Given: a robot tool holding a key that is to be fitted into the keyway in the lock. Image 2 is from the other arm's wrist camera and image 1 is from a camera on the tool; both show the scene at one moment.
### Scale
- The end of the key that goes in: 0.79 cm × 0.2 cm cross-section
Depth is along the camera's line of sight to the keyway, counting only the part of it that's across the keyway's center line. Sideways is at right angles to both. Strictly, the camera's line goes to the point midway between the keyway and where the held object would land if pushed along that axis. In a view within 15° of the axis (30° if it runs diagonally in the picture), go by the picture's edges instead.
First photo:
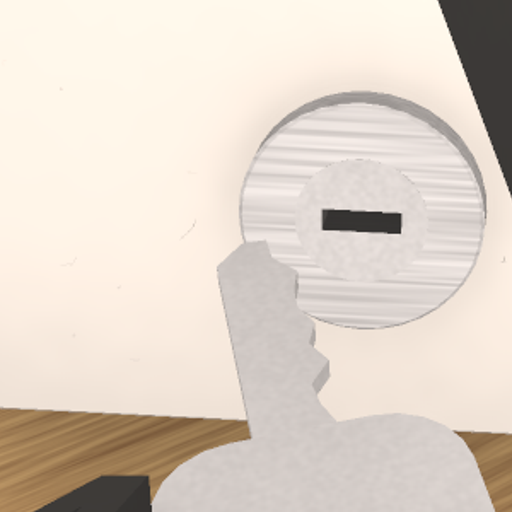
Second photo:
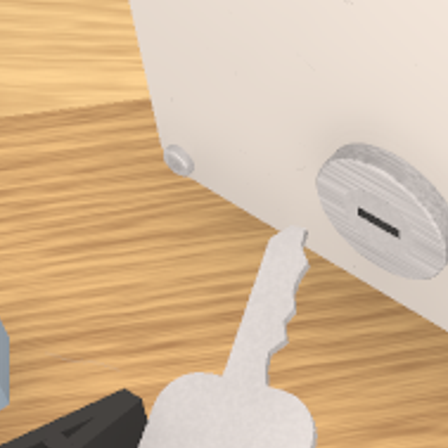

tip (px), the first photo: (254, 249)
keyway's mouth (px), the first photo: (361, 221)
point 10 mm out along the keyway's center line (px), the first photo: (348, 262)
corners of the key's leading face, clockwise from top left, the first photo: (241, 243), (266, 239), (267, 255), (243, 259)
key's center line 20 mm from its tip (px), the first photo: (288, 385)
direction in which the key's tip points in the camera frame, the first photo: [-0.31, -0.54, 0.78]
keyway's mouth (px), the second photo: (378, 222)
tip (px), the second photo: (299, 229)
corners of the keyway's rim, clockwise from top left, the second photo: (357, 206), (399, 230), (399, 239), (357, 215)
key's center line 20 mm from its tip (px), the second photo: (261, 342)
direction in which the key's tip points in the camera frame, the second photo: [0.27, -0.90, 0.33]
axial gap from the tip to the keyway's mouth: 8.6 mm
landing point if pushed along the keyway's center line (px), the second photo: (331, 195)
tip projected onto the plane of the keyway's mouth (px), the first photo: (270, 215)

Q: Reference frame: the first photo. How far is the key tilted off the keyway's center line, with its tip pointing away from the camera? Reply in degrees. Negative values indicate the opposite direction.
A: -6

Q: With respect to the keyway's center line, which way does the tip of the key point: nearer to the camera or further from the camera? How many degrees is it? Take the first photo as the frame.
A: 6 degrees nearer

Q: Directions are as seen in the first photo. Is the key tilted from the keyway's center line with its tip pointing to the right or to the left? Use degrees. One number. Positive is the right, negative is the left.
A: -22

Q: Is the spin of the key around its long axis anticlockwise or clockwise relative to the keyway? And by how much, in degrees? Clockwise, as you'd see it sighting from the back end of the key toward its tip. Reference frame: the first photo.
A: 3 degrees anticlockwise

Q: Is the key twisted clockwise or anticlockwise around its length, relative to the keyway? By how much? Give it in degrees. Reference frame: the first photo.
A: 3 degrees anticlockwise

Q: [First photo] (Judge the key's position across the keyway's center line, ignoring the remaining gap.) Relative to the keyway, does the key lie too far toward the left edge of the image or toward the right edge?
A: It lies too far toward the left edge.

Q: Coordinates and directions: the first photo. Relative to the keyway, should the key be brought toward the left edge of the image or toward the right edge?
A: It should be brought toward the right edge.

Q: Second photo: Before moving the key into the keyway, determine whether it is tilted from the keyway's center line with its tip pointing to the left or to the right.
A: left

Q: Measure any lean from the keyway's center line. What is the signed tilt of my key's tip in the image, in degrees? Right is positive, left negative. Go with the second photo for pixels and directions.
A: -22°
